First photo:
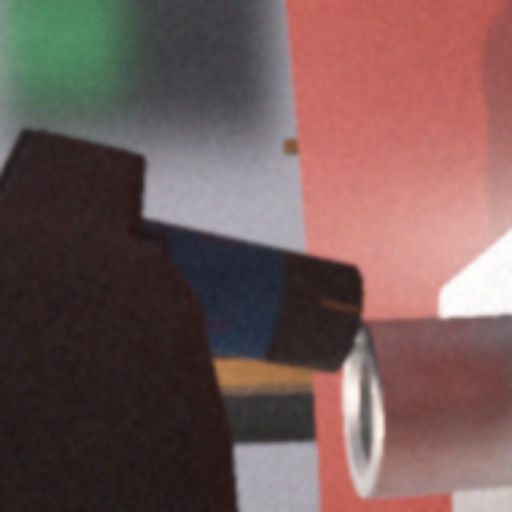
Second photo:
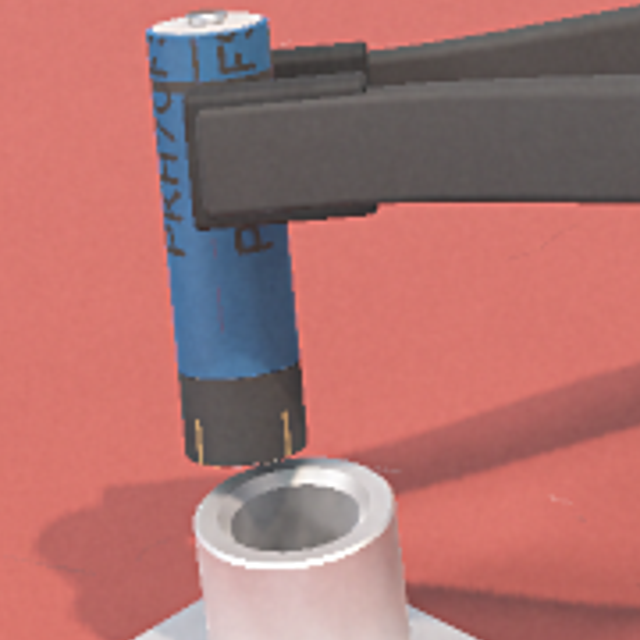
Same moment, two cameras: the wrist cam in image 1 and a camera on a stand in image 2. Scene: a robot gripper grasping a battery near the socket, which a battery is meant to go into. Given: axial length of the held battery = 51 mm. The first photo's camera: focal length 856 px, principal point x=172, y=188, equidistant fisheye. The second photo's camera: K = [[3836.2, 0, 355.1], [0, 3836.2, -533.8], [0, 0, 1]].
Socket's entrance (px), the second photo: x=294, y=509
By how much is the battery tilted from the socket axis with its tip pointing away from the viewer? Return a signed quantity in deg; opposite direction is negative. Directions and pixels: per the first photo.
9
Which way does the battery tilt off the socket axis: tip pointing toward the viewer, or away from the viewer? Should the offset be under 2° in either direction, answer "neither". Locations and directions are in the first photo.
Away
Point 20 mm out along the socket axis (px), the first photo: x=202, y=415
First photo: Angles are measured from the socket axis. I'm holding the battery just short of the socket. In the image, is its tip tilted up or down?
Down
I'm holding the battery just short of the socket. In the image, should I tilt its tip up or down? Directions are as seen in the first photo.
Up
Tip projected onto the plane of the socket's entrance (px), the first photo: x=359, y=319
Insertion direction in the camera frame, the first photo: [1.00, -0.02, -0.02]
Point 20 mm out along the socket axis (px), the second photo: x=274, y=351
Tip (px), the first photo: x=344, y=319
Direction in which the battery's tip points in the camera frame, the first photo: [0.97, 0.22, 0.09]
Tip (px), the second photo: x=247, y=451
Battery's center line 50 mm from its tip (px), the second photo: x=206, y=22
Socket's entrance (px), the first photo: x=359, y=409
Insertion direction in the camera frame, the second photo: [0.10, 0.96, 0.28]
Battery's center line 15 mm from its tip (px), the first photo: x=230, y=296
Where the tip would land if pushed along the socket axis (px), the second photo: x=249, y=465
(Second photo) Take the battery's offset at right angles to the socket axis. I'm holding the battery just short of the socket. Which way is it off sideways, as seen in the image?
Left.
